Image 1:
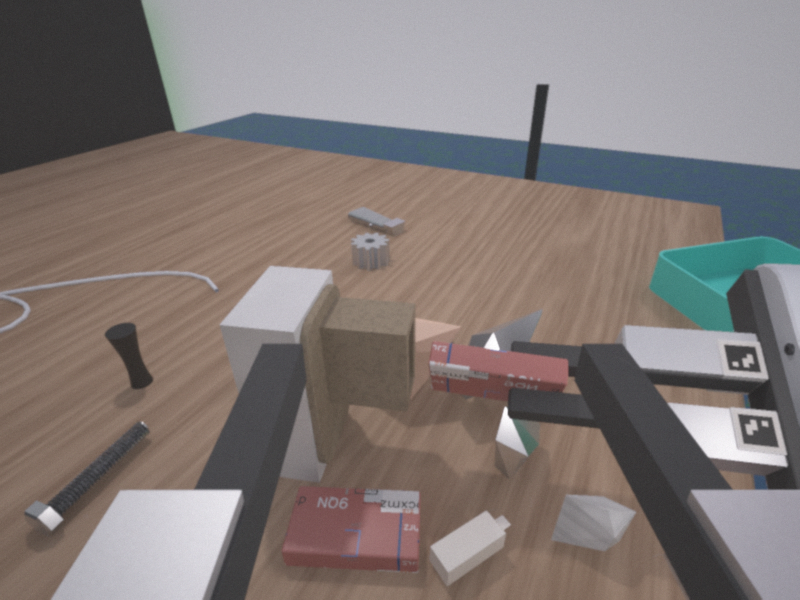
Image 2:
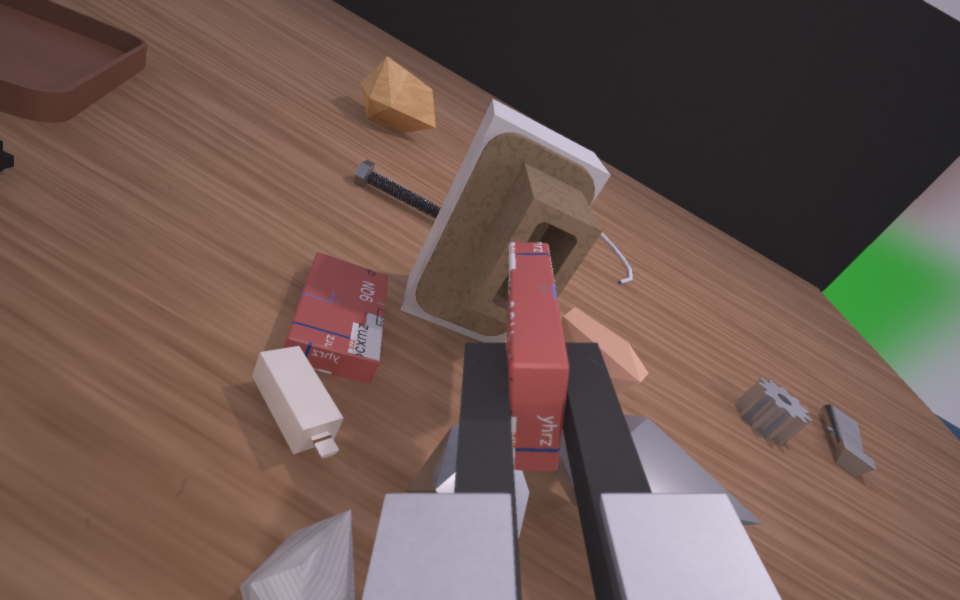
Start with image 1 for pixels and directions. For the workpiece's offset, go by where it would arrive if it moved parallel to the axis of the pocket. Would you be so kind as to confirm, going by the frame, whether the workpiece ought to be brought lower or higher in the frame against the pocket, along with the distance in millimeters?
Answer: Higher, 3.0 mm
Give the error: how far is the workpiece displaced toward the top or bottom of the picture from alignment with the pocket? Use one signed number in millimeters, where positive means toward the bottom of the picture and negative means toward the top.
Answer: +3.0 mm
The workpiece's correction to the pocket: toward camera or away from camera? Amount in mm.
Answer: Away from camera, 1.3 mm.
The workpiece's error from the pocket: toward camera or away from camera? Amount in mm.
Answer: Toward camera, 1.3 mm.
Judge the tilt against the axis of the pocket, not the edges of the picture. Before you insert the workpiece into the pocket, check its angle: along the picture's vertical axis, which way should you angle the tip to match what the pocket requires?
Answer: Down
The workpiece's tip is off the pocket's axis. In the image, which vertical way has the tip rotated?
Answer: Up
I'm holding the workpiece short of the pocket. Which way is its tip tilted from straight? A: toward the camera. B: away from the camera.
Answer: B
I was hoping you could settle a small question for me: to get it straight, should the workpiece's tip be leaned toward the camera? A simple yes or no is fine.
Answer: Yes
